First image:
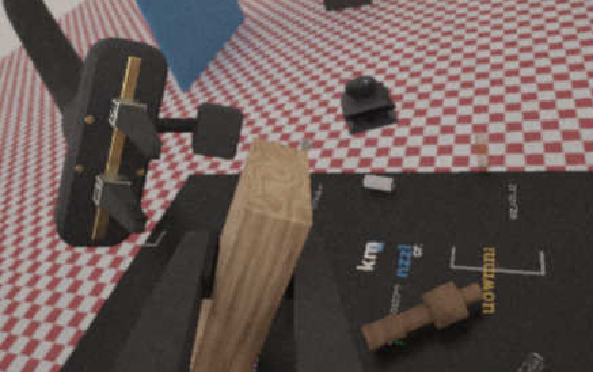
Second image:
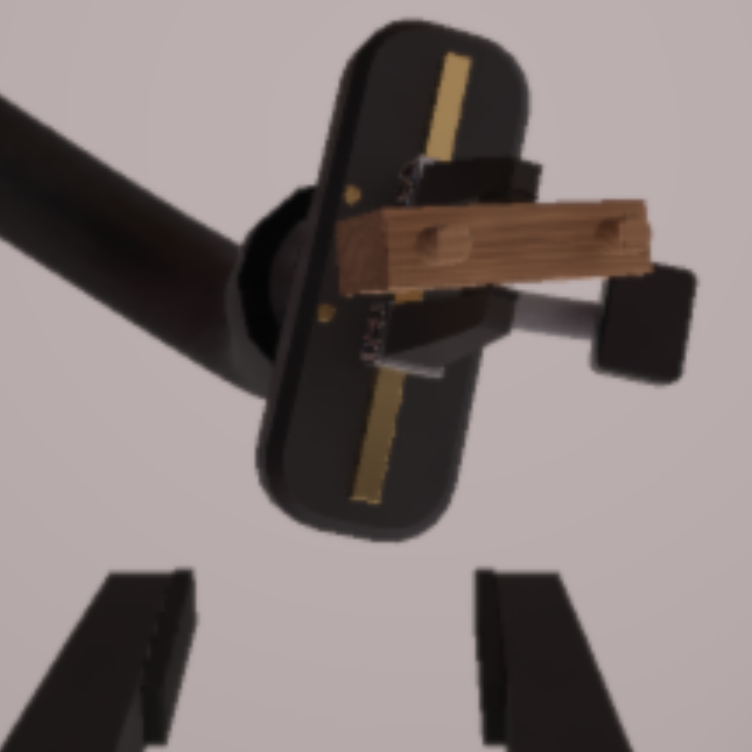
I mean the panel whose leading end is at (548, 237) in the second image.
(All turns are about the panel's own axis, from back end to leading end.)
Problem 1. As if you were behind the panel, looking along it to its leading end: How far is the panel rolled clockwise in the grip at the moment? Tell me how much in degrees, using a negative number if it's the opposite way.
17
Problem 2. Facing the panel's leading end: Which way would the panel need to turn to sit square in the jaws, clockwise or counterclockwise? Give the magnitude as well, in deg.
clockwise, 17°
